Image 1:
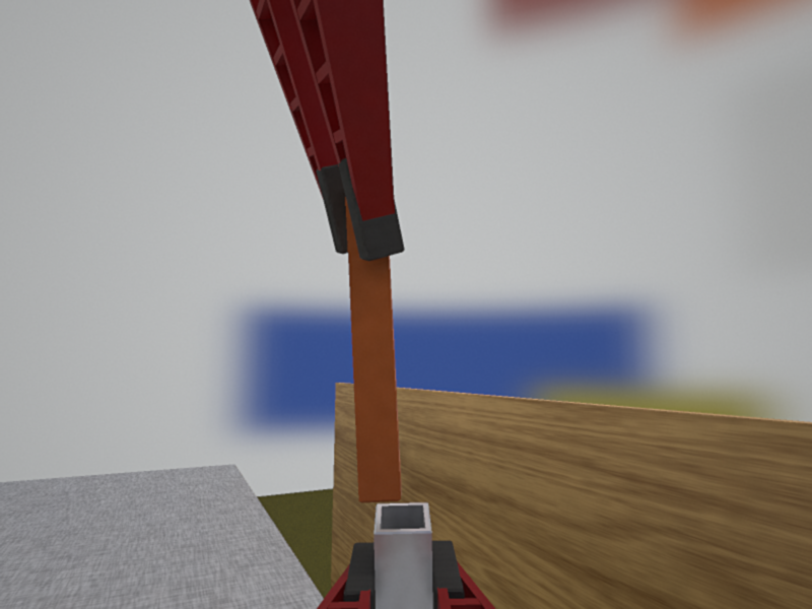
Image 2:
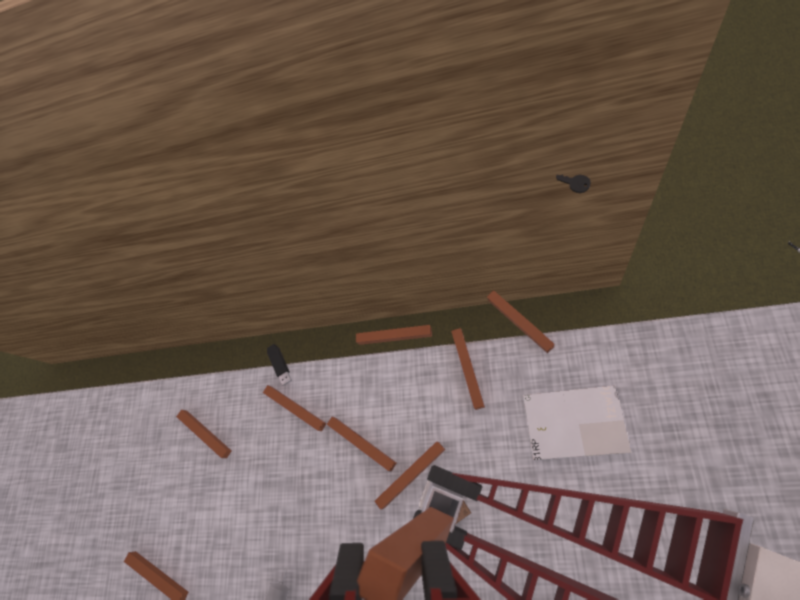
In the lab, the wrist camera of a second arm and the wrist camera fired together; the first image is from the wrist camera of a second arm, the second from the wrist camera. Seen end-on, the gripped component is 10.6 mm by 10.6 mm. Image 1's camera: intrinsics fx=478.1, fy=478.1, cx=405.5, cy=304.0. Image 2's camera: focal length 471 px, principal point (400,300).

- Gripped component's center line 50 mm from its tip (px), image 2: (412,549)

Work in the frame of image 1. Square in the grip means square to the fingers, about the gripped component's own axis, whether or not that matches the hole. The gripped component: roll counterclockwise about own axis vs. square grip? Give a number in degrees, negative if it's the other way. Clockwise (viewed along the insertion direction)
-23.5
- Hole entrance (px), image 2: (442,509)
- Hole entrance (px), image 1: (402,516)
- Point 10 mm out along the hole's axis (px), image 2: (442,513)
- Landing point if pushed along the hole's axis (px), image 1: (381,517)
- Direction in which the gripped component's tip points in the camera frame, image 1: [0.05, 1.00, -0.07]
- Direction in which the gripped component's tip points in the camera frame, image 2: [0.24, 0.28, 0.93]
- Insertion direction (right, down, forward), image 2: [0.07, 0.26, 0.96]
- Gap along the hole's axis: 0.006 m
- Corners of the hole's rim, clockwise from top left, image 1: (381,505), (423,504), (425,528), (379,529)
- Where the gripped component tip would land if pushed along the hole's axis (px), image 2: (437,522)
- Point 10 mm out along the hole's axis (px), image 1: (401,480)
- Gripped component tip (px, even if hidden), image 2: (438,524)

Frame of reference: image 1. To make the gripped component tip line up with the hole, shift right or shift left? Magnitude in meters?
Right, 0.006 m
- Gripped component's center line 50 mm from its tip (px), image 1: (372,306)
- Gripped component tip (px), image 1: (381,496)

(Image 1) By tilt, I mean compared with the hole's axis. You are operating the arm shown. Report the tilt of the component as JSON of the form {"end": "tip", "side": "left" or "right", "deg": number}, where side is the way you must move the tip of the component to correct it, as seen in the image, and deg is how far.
{"end": "tip", "side": "left", "deg": 1.6}

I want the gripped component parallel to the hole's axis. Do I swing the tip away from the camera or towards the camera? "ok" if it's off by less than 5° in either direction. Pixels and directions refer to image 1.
Away

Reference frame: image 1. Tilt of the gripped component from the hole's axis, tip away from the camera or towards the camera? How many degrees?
Towards, 10.1°

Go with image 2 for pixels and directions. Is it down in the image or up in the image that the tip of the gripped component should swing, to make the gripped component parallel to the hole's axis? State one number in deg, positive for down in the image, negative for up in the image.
-1.9

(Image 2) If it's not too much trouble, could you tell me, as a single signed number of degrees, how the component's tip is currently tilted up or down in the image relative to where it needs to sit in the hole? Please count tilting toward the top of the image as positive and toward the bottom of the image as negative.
-1.9°

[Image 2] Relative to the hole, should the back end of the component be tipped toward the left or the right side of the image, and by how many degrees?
Toward the right side, 10.1 degrees

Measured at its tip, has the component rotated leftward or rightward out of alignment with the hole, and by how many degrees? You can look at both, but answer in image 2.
Rightward, 10.1°
